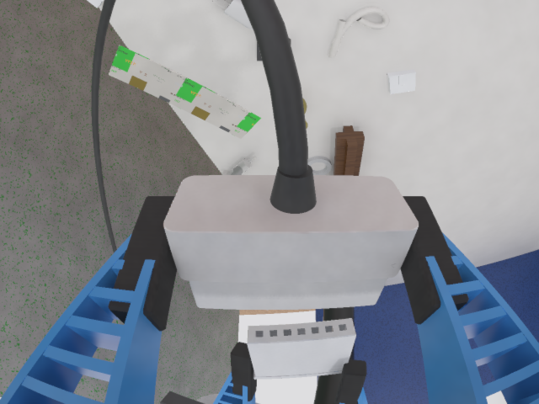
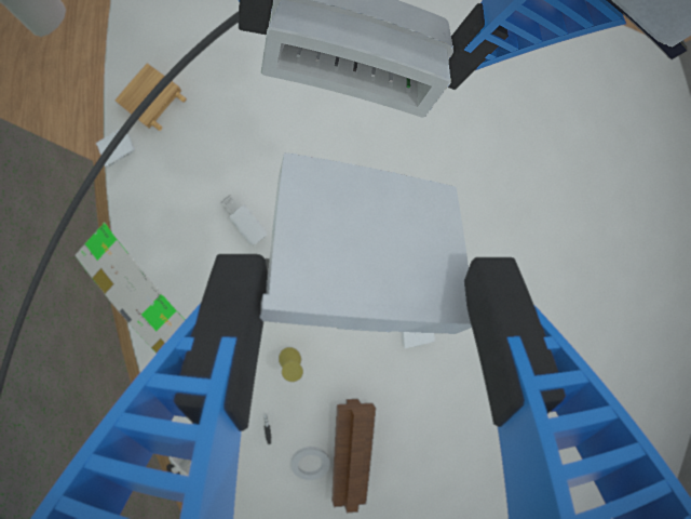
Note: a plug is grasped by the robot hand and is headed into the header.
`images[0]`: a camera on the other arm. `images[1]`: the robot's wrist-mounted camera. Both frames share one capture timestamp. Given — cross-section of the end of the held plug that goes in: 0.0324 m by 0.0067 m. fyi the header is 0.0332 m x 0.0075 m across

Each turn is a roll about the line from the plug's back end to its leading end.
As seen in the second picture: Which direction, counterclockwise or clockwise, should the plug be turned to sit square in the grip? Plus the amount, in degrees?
16 degrees counterclockwise
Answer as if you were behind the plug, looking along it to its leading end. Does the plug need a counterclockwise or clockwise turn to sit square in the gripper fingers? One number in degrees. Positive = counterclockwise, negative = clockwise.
16
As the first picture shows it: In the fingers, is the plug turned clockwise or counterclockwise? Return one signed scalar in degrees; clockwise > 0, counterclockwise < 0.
-16
